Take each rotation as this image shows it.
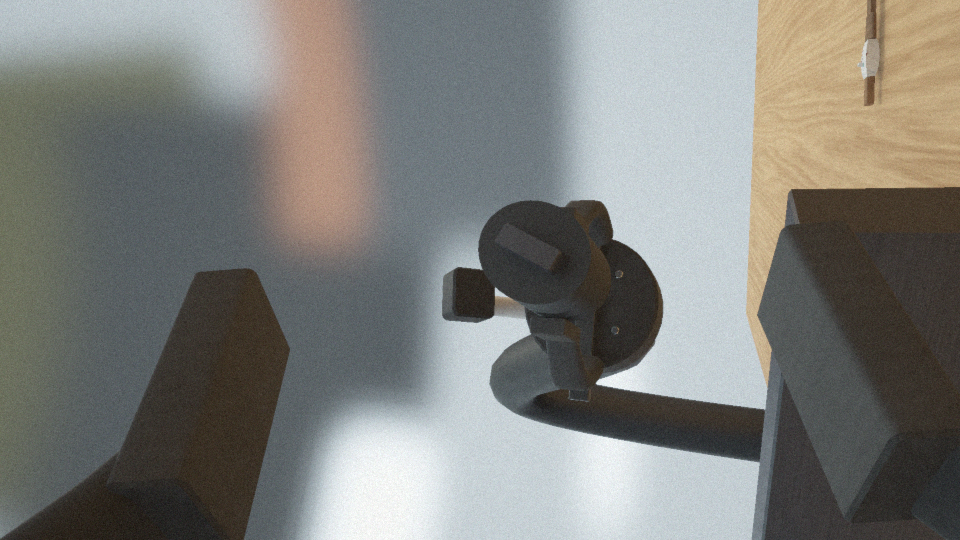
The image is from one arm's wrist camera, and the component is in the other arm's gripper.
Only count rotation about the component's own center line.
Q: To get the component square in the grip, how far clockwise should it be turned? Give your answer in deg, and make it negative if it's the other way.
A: -26
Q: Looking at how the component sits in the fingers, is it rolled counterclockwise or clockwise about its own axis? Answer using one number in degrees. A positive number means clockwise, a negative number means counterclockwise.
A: 26
